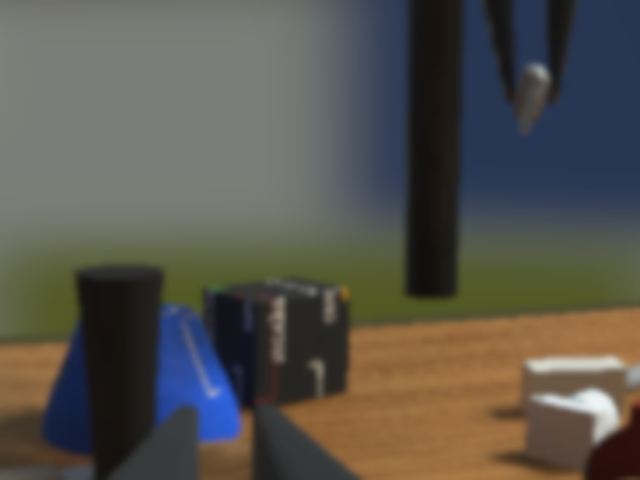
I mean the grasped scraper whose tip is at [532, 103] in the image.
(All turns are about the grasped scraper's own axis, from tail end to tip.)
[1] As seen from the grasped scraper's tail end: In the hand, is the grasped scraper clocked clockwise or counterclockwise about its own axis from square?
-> counterclockwise

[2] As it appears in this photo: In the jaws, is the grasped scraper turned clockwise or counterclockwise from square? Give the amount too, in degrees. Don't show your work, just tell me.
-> clockwise, 16°
